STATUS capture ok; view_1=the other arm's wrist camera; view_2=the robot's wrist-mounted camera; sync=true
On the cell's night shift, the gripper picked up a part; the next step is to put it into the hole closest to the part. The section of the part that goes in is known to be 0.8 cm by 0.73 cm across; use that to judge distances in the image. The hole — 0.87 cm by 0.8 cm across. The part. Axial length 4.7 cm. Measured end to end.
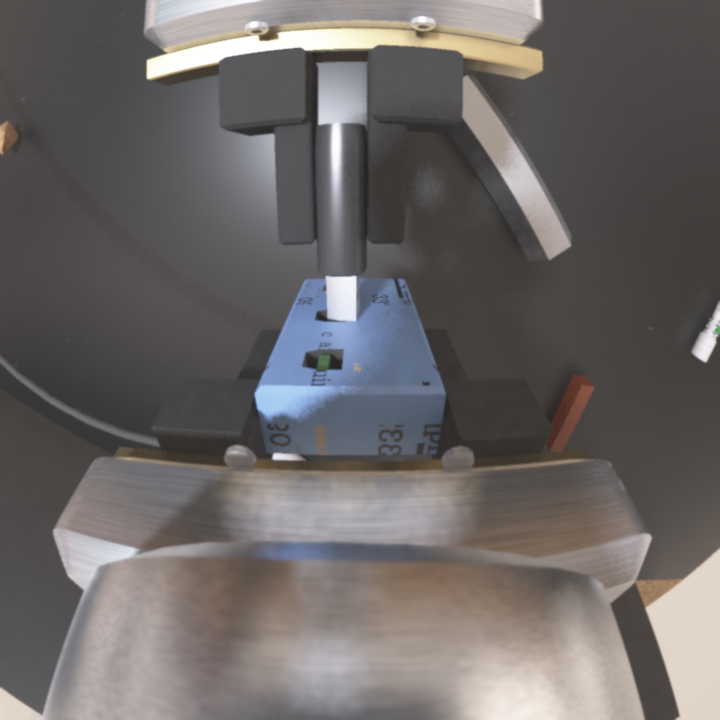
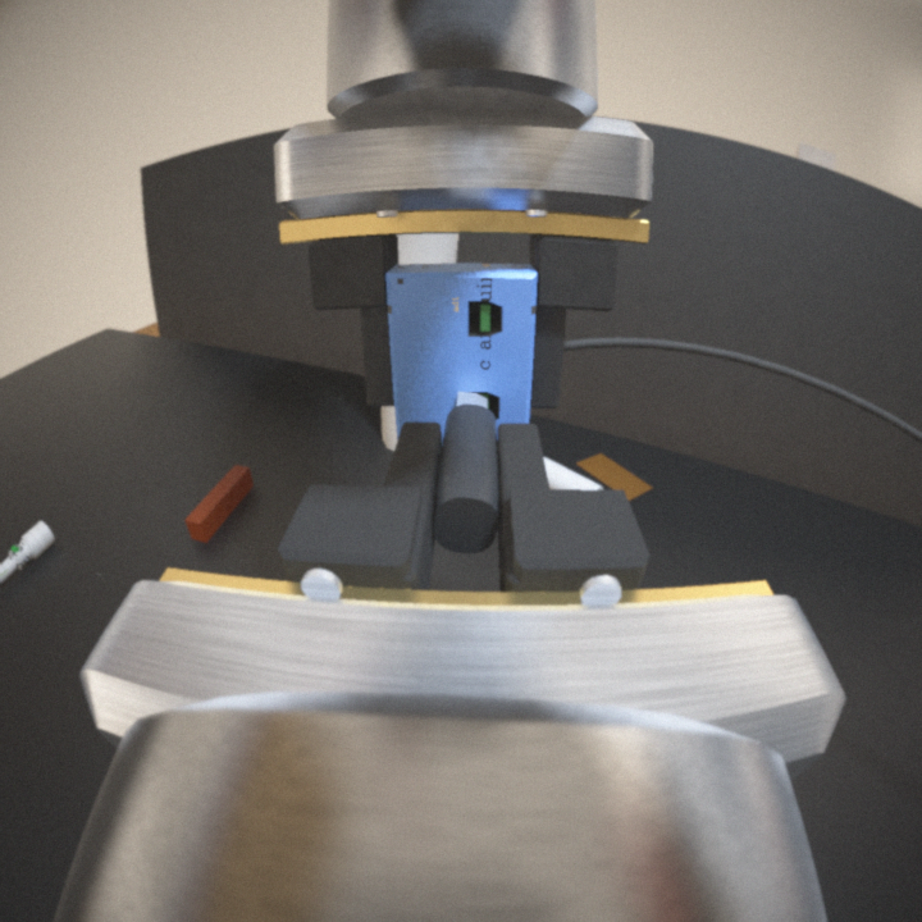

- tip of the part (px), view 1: [343, 315]
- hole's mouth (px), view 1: [331, 315]
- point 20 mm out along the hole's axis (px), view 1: [328, 238]
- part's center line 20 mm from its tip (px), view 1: [342, 238]
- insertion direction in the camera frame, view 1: [0.00, 0.87, 0.49]
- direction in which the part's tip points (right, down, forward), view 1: [0.00, 0.87, 0.49]
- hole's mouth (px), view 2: [484, 407]
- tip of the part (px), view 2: [471, 406]
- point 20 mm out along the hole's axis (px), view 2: [484, 447]
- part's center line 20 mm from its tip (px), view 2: [469, 446]
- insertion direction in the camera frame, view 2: [0.04, -0.53, 0.85]
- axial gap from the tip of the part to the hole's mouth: 0.2 mm
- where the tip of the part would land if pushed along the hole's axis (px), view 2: [471, 406]
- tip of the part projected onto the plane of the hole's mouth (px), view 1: [343, 315]
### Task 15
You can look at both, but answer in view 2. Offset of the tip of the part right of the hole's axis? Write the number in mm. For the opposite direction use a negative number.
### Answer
-3.2
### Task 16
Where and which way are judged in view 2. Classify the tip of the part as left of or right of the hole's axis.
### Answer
left
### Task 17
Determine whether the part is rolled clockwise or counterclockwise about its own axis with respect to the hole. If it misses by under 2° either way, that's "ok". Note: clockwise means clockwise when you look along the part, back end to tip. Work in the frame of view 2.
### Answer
clockwise
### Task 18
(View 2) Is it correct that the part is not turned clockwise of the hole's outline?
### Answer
No
